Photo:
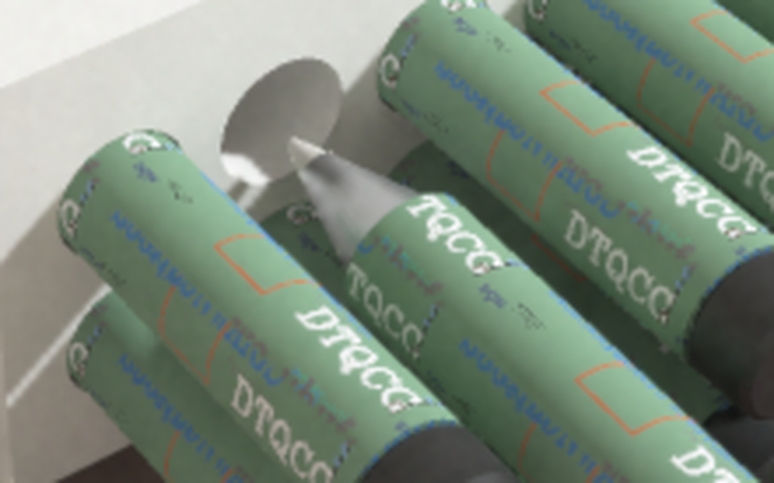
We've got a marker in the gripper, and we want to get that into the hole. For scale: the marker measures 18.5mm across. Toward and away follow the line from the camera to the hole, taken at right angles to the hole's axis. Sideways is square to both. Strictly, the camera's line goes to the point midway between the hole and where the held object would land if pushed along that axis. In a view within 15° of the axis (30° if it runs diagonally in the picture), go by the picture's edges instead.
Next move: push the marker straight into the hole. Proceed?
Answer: Not yet. Move the marker 1 mm toward the top of the picture and 2 mm to the near side. Then push it straight in.
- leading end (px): [291, 143]
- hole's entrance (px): [282, 121]
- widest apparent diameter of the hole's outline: 148 px
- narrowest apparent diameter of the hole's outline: 92 px
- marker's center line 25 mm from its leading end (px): [406, 255]
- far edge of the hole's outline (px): [315, 152]
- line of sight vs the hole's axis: 52 degrees
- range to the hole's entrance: 37.7 cm
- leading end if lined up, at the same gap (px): [290, 128]
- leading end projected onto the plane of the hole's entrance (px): [283, 136]
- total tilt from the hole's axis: 1 degree
